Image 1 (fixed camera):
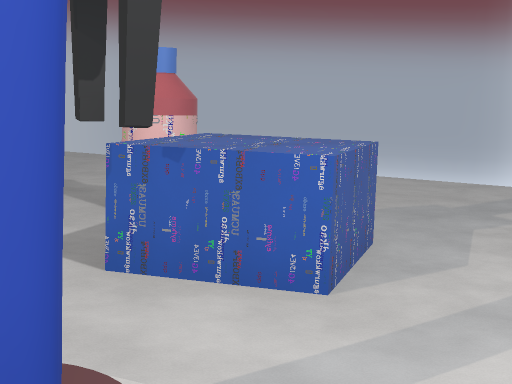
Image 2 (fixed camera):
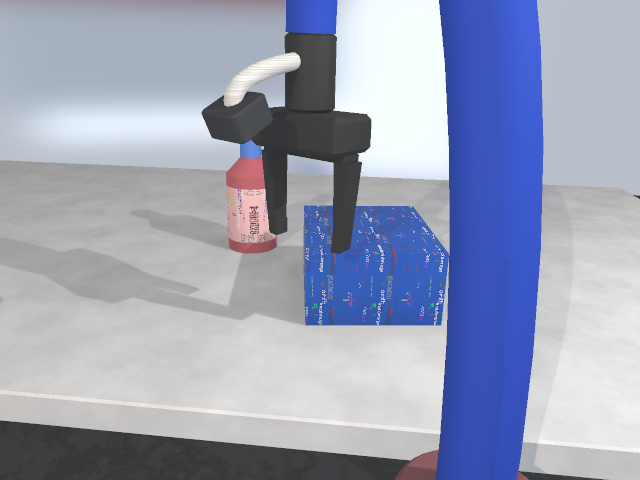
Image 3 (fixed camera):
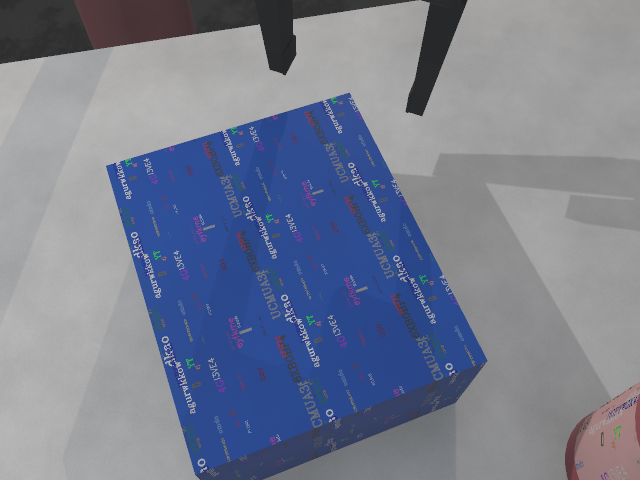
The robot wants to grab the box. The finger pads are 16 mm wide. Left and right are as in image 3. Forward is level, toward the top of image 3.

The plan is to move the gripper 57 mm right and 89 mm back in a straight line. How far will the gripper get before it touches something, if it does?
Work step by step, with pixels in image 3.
Path of the gripper's tip: (349, 83) to (471, 229)
Height above the table: 88 mm to 88 mm
Nothing is in the way.
Answer: All the way
